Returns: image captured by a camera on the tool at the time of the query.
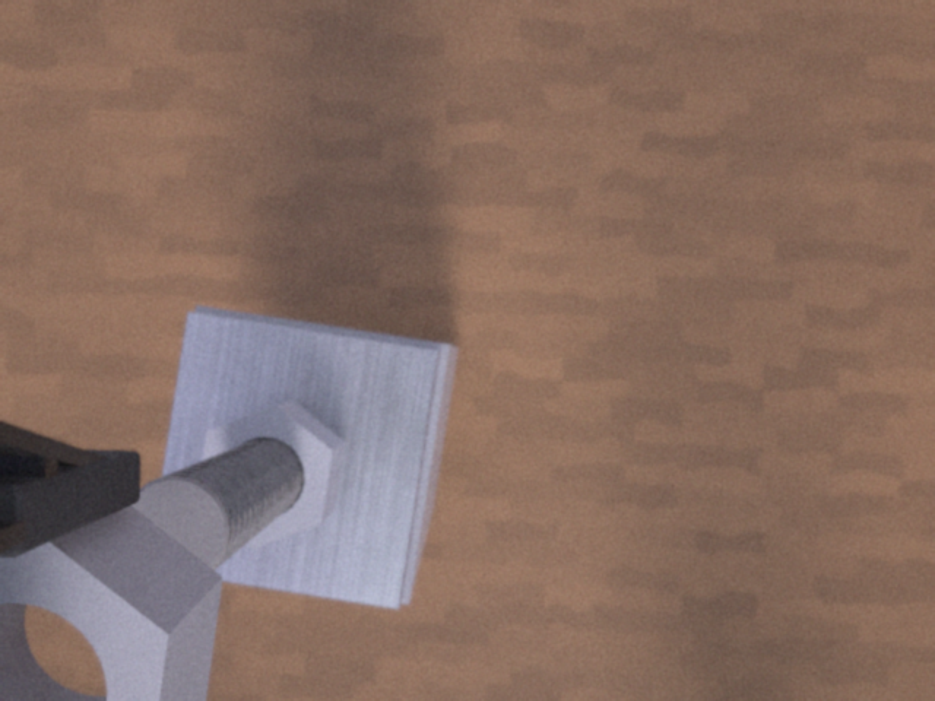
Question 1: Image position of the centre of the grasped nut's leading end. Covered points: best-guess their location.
(99, 623)
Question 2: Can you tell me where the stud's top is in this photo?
(173, 531)
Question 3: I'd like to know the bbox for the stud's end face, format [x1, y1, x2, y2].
[122, 480, 225, 583]
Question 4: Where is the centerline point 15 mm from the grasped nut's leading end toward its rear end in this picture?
(27, 682)
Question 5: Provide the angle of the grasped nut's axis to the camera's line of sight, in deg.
36°
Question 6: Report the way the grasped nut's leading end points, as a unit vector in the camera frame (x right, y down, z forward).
[0.01, -0.05, 1.00]
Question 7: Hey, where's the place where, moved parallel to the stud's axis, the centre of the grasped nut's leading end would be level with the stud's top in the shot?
(181, 564)
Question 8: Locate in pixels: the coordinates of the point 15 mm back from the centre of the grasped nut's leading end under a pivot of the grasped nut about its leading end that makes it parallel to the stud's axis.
(27, 675)
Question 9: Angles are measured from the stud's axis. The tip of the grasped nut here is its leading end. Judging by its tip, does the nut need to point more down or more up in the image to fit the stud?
down
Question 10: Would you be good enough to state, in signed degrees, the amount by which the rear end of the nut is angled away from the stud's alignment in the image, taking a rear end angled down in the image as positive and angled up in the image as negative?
+3°
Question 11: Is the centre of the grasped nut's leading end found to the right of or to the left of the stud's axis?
Right
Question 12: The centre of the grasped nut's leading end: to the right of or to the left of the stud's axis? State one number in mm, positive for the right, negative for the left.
1.3
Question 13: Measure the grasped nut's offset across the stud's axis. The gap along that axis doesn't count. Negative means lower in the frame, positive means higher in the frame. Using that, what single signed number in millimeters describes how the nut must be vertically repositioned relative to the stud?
+5.6 mm
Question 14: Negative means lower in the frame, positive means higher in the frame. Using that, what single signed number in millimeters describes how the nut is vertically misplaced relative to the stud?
-5.6 mm
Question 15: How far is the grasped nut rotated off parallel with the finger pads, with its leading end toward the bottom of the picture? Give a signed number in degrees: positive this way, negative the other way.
-3
